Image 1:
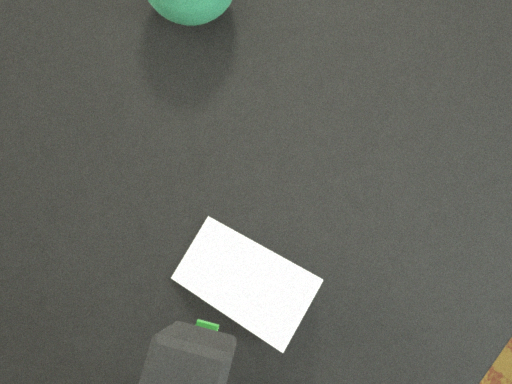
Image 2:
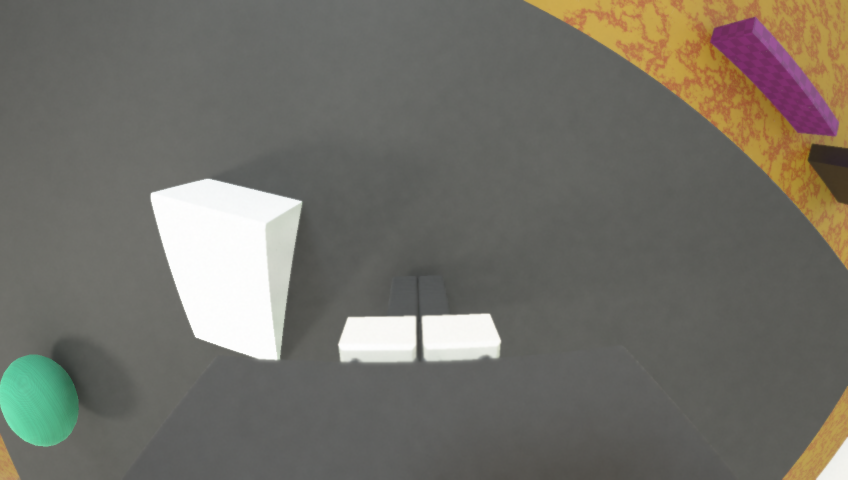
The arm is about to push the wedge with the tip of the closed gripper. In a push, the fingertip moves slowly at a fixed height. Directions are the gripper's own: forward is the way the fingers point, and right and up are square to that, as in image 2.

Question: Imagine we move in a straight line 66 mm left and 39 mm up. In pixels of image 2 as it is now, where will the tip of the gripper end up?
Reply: (265, 218)

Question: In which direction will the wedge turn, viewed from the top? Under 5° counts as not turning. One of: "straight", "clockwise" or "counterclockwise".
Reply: counterclockwise

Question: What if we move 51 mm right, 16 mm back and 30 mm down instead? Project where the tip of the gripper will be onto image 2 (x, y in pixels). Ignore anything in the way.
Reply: (533, 370)
